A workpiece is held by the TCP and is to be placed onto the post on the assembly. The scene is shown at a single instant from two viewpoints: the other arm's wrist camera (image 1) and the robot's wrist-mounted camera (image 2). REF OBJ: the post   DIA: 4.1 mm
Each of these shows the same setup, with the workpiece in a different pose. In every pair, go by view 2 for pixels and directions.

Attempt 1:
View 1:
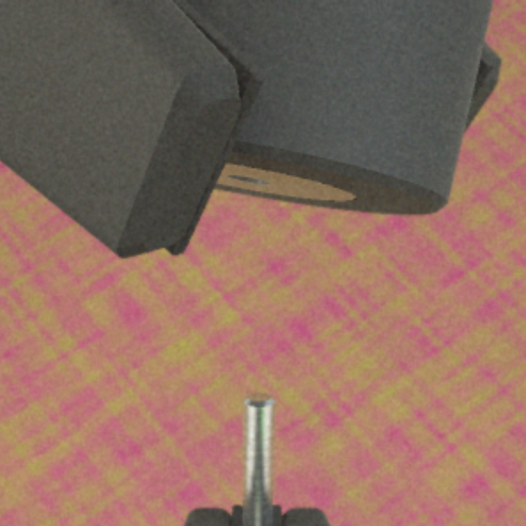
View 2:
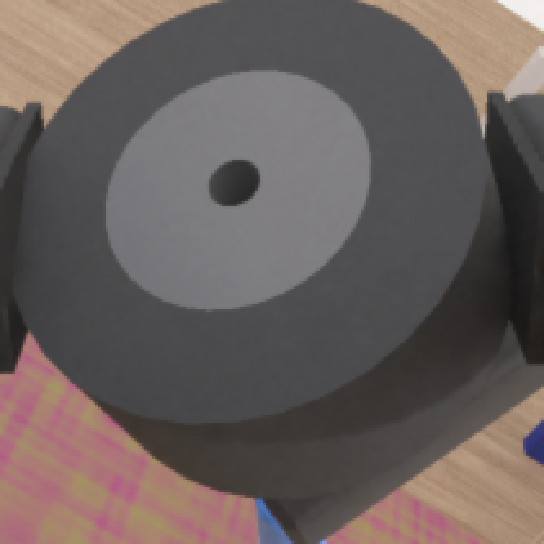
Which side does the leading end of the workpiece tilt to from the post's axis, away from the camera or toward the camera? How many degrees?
0°

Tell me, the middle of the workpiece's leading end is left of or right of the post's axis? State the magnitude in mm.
right, 0.5 mm

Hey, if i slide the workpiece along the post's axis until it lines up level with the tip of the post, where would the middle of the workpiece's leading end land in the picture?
[295, 385]

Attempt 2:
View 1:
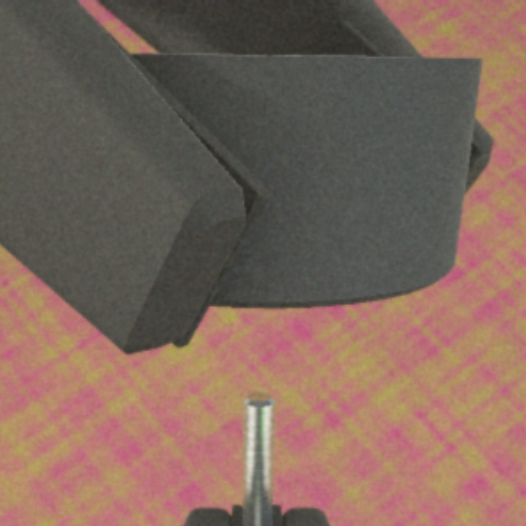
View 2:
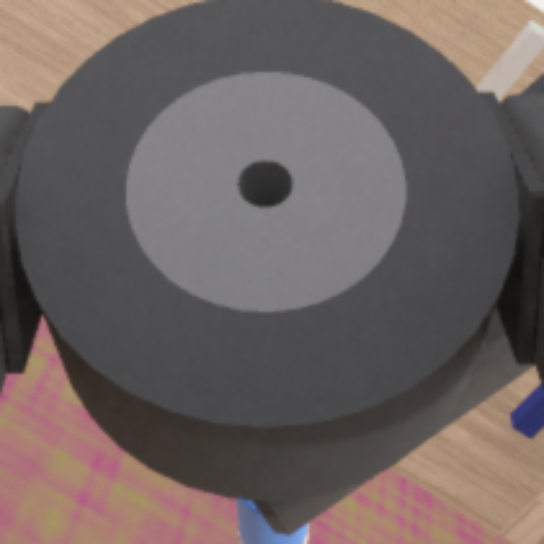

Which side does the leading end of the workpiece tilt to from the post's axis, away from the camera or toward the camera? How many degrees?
0°

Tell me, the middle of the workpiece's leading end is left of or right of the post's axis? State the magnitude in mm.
0.0 mm

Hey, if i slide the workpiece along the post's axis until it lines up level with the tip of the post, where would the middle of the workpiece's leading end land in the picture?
[269, 353]

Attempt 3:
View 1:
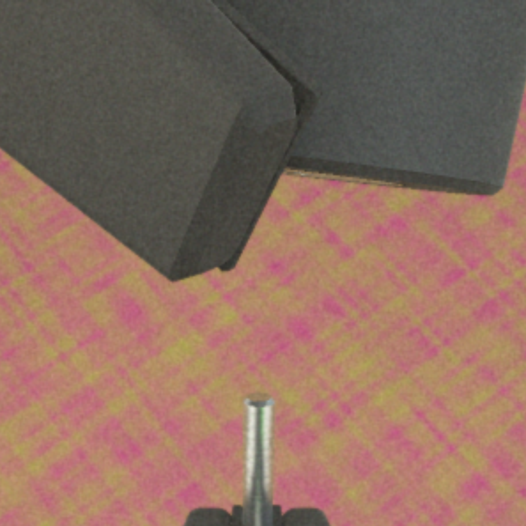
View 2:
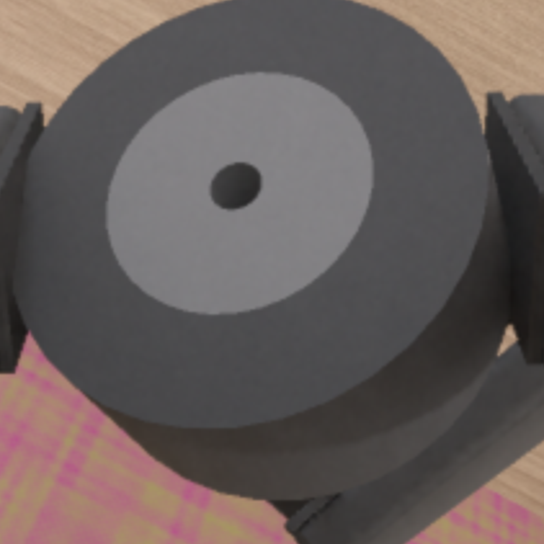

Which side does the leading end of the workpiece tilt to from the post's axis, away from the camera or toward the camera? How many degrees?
toward, 2°

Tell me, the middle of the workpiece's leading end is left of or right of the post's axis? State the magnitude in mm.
right, 1.5 mm

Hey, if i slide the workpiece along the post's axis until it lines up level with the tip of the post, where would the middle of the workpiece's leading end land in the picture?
[314, 384]

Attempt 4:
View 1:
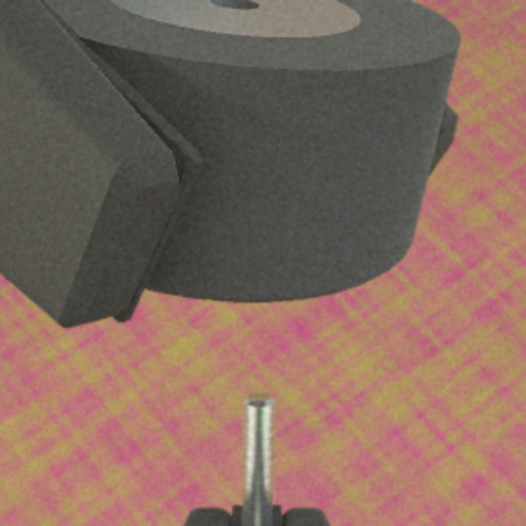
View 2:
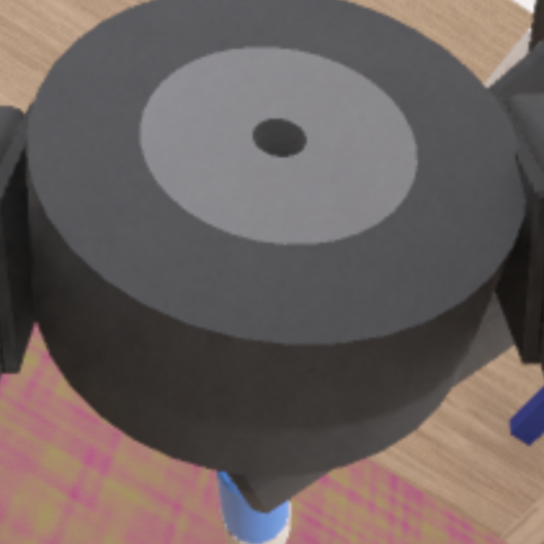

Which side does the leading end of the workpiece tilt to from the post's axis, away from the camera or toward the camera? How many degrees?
toward, 11°

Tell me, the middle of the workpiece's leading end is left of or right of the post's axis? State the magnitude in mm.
right, 1.3 mm

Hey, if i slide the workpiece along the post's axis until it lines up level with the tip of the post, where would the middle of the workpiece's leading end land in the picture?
[257, 367]

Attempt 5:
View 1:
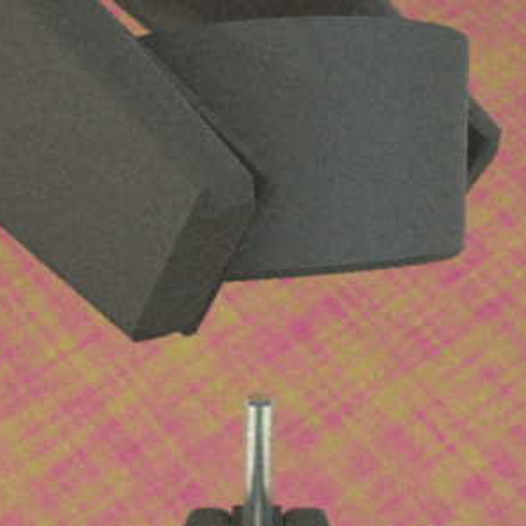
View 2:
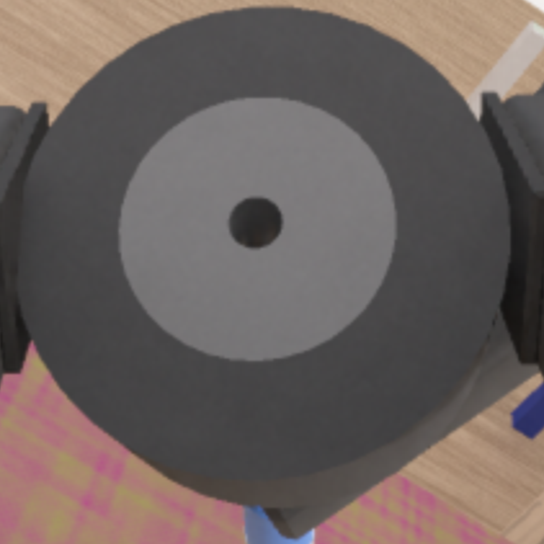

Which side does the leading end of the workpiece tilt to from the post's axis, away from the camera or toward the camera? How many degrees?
away, 10°

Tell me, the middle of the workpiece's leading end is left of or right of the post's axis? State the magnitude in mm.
0.0 mm

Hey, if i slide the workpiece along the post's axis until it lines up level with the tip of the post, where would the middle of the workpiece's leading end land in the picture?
[277, 350]

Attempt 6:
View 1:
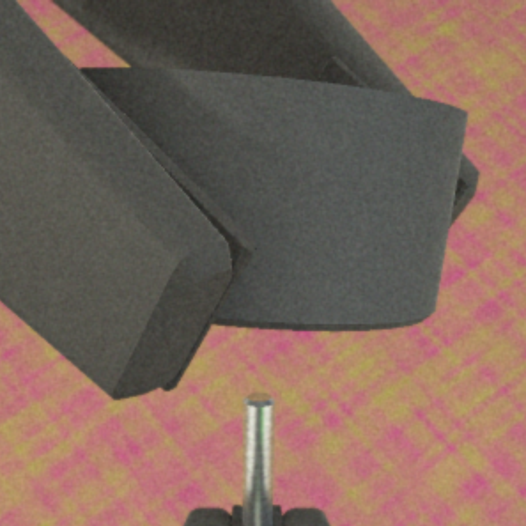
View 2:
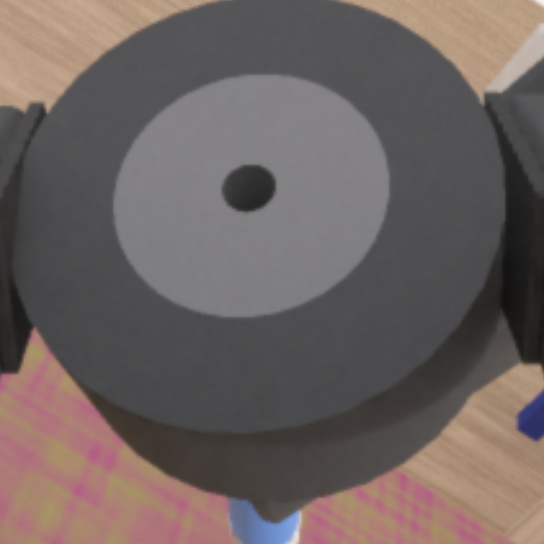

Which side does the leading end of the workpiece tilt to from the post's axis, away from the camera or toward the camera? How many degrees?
away, 1°

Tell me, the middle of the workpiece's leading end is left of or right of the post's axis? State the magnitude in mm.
right, 2.7 mm

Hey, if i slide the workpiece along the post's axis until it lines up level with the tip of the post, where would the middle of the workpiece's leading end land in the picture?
[281, 339]
